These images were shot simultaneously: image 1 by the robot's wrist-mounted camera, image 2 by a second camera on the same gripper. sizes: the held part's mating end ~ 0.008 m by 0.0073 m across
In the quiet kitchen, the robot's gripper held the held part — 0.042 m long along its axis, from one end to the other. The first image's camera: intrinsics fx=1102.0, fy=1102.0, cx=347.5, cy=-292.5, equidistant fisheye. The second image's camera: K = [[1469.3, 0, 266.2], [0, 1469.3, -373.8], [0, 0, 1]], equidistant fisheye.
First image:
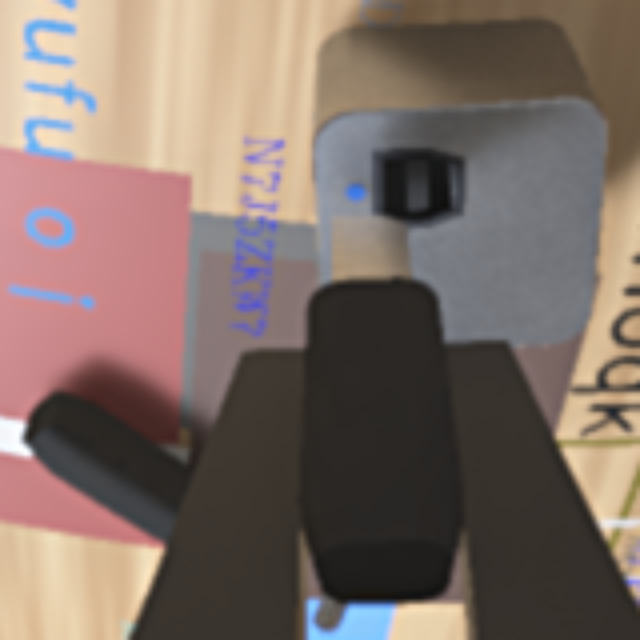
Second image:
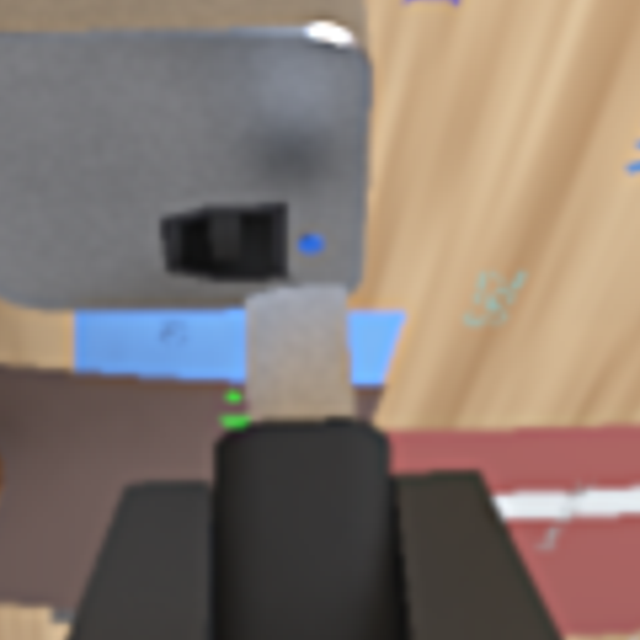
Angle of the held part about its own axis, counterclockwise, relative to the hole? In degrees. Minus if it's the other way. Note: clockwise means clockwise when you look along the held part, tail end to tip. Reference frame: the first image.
+1
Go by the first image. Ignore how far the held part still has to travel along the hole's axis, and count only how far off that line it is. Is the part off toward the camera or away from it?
away
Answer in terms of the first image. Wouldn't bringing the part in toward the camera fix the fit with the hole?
Yes
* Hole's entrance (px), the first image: x=418, y=189
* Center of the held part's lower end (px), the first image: x=370, y=245
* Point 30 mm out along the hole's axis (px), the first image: x=441, y=376
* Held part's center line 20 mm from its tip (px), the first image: x=376, y=376
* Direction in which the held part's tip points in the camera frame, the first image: [-0.01, -0.14, 0.99]
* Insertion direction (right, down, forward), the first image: [-0.01, -0.14, 0.99]
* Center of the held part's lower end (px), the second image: x=296, y=313
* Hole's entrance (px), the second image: x=225, y=244
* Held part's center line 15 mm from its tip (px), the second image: x=303, y=489
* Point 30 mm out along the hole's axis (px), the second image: x=225, y=592
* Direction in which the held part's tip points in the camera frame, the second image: [-0.02, -0.50, 0.87]
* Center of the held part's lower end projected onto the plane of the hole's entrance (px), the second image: x=293, y=231
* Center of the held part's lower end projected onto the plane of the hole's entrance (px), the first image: x=368, y=203
